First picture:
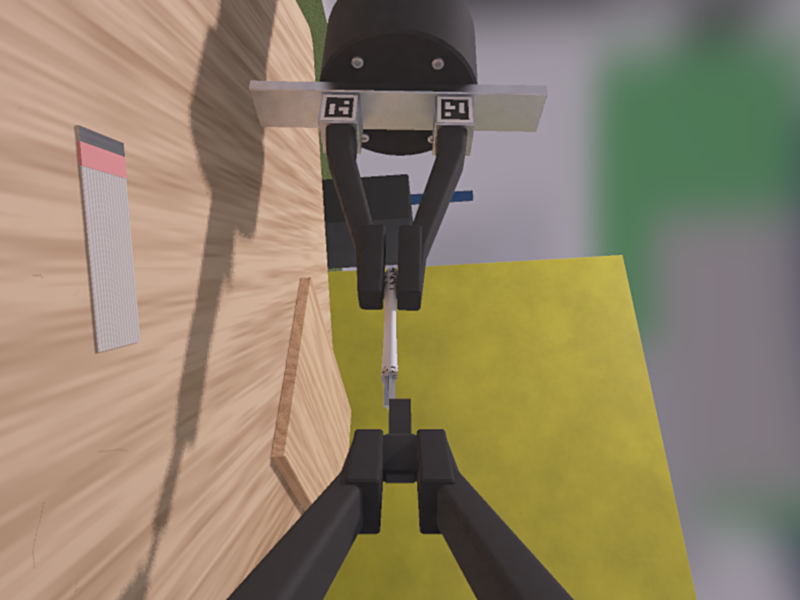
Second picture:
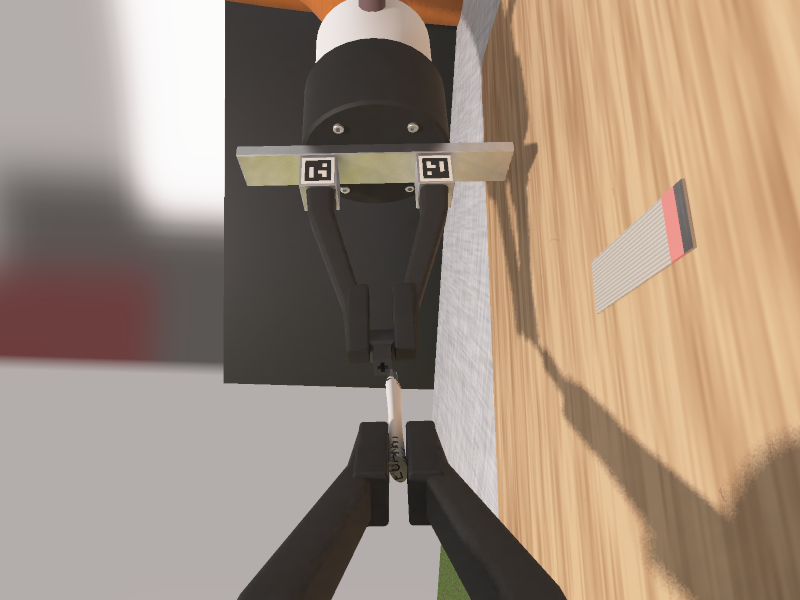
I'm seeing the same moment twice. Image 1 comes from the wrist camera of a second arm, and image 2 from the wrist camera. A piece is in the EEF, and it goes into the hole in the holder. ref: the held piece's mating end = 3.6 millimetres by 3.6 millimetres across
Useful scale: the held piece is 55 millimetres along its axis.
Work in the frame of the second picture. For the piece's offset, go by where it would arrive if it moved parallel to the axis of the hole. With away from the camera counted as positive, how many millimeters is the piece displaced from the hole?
2.5 mm

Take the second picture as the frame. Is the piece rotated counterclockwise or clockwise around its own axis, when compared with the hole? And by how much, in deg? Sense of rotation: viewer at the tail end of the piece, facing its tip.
Hard to tell from this view: somewhere between 1° clockwise and 28° counterclockwise. I'd look again from closer, or from another side.

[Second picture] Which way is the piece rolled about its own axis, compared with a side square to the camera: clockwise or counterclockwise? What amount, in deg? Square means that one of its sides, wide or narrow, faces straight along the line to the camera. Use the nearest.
Unclear from this view: probably between 3° counterclockwise and 32° counterclockwise. I'd look again from closer, or from another side.

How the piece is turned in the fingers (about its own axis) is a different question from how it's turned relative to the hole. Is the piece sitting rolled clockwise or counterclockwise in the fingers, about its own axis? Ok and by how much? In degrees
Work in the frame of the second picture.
Hard to tell from this view: probably between 7° clockwise and 22° counterclockwise. I'd look again from closer, or from another side.

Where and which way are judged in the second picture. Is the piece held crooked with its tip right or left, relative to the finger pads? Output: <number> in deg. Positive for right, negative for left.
-2

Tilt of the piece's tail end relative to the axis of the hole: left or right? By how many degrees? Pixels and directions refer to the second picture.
0°
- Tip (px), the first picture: x=389, y=406
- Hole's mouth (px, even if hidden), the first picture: x=399, y=403
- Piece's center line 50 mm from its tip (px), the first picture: x=390, y=285
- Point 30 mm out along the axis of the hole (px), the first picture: x=399, y=325
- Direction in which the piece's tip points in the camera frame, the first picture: [0.00, 0.80, -0.60]
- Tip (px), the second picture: x=392, y=372
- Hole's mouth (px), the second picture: x=382, y=367
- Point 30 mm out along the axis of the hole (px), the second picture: x=384, y=412
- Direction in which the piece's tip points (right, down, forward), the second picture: [-0.04, -0.38, 0.92]
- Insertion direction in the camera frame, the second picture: [-0.04, -0.38, 0.92]
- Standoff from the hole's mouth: 0.2 mm
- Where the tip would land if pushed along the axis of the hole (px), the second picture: x=392, y=372
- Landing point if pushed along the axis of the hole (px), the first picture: x=389, y=407
